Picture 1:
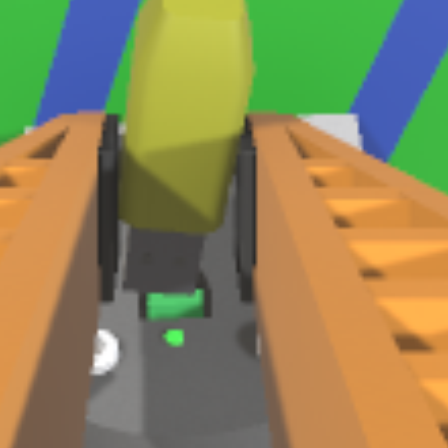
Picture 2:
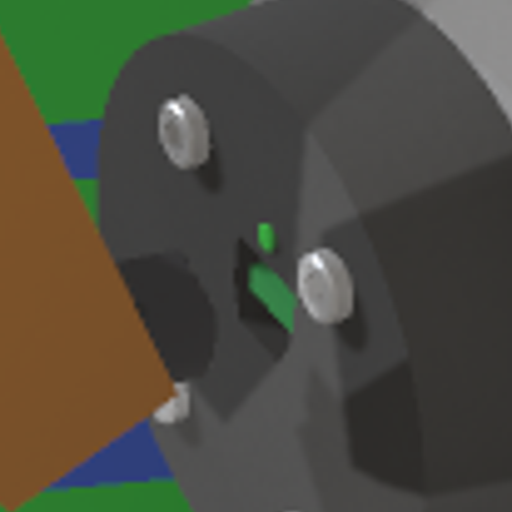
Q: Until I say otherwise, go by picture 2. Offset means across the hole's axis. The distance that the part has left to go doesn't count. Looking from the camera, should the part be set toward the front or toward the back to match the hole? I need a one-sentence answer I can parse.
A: It should be set toward the back.

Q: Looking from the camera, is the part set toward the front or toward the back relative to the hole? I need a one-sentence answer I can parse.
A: It is set toward the front.

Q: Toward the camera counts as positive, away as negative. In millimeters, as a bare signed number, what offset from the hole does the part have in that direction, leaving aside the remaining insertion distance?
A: 2.7

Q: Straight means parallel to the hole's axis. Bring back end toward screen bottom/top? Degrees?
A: Toward screen bottom, 7°

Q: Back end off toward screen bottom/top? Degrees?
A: Toward screen top, 7°

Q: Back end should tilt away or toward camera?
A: toward

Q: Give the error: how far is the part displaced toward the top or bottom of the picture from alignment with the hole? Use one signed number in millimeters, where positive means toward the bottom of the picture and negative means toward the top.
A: -0.6 mm
